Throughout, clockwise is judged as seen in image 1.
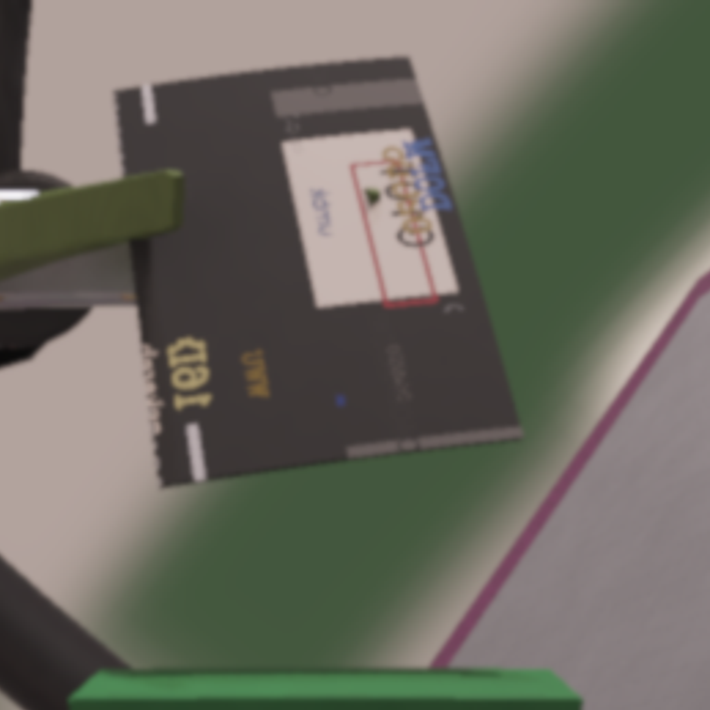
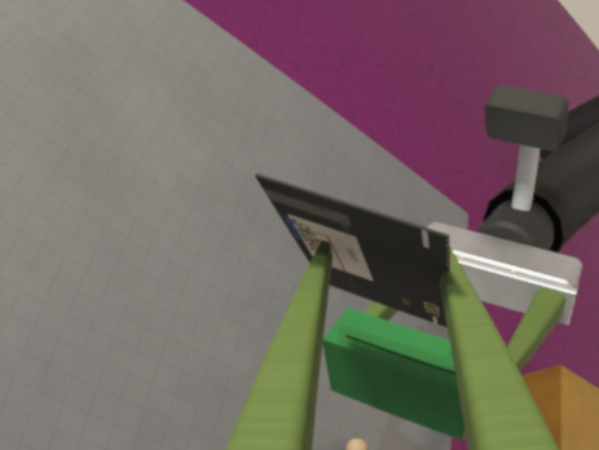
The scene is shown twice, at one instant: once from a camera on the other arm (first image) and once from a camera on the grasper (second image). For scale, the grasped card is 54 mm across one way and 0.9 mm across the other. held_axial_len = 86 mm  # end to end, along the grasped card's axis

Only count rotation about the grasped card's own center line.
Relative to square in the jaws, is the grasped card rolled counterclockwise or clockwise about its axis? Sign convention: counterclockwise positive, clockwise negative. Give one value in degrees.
+24
